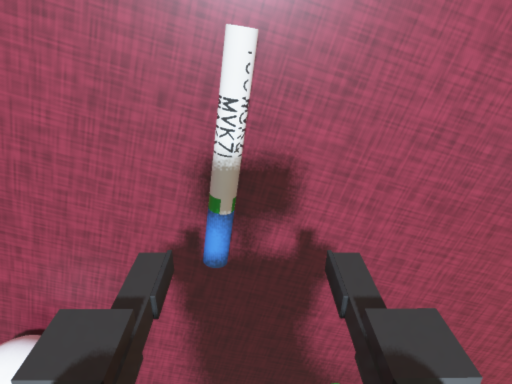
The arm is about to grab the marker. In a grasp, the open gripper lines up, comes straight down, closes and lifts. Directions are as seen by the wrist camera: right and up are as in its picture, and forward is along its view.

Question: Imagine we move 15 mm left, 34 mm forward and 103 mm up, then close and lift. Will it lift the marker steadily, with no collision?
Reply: Yes.

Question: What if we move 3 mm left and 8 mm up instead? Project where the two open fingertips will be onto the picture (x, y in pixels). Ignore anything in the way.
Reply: (165, 239) and (318, 239)

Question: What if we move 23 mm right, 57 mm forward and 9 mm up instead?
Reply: (240, 222) and (345, 223)

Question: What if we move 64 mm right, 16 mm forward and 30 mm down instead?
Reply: (330, 320) and (464, 320)

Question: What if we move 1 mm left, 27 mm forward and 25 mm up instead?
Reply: (184, 194) and (310, 194)

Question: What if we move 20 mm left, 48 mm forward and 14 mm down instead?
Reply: (158, 267) and (269, 267)

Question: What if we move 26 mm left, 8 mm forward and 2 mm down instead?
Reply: (115, 259) and (259, 259)

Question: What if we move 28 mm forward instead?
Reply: (188, 247) and (313, 247)
